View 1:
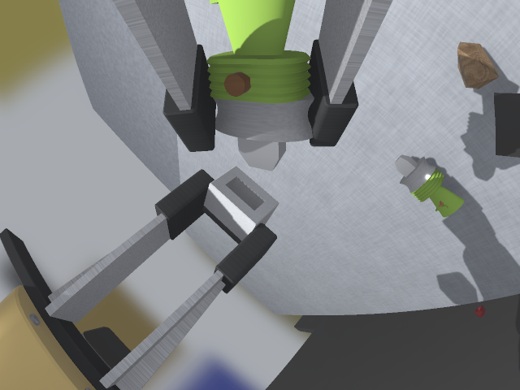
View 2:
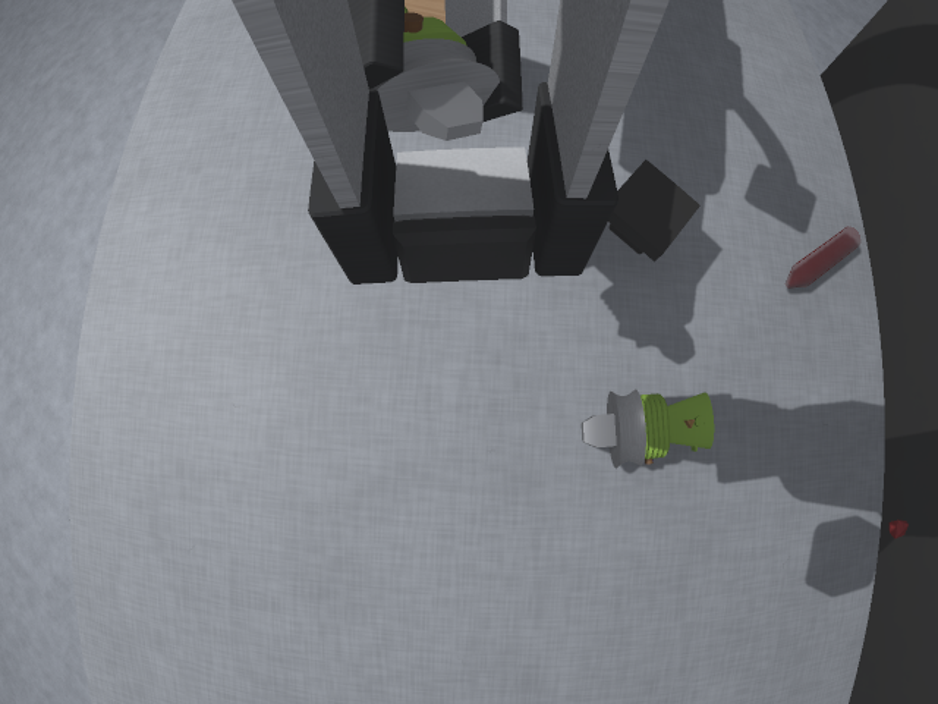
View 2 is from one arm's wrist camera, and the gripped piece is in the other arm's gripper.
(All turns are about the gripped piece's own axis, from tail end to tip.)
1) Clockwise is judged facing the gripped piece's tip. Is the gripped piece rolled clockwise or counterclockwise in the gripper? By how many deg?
27° counterclockwise
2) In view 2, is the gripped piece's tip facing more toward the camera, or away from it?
Toward
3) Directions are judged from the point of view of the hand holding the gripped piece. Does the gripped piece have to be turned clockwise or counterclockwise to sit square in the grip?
Counterclockwise
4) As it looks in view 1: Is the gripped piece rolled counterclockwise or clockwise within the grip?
Clockwise
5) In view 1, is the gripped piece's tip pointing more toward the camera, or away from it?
Away
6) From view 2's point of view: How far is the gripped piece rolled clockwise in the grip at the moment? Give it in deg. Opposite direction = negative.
-27
